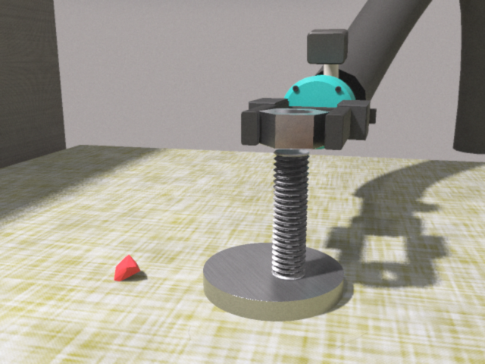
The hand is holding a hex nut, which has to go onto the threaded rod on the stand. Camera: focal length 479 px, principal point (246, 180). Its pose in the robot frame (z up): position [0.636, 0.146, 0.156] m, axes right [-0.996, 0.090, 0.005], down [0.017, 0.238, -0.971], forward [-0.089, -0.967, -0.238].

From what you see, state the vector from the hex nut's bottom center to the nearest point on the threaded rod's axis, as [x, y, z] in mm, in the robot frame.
[-0.9, -9.2, 0.0]

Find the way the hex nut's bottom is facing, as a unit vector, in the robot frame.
[0.00, 0.00, -1.00]

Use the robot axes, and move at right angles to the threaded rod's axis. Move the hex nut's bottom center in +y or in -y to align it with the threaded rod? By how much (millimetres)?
Hard to tell from this view: probably between 17 mm -y and 5 mm -y. I'd look again from closer, or from another side.

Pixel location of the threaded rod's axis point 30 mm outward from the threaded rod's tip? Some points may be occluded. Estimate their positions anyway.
(293, 104)

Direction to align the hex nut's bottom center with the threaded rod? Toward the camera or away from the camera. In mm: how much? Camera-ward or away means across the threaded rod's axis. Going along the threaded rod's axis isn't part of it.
Can't tell exactly from this view: probably between 2 mm toward and 14 mm away. A closer look or another angle would help.

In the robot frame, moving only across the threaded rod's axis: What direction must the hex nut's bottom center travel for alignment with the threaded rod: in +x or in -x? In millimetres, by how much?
-x, 1 mm

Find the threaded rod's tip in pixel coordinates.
(291, 151)

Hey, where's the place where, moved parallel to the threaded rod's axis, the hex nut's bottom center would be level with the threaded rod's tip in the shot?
(292, 153)

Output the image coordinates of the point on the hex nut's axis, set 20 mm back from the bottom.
(294, 112)

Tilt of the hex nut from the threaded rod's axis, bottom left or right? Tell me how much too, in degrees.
0 degrees

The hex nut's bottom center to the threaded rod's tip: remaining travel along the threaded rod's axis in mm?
6 mm

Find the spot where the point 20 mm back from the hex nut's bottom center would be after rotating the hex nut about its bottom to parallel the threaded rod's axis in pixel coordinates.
(294, 112)

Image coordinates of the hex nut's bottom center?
(293, 144)

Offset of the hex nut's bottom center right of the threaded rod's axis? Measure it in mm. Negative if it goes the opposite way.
1

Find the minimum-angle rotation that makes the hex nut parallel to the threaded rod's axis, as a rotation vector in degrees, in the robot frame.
[0, 0, 0]
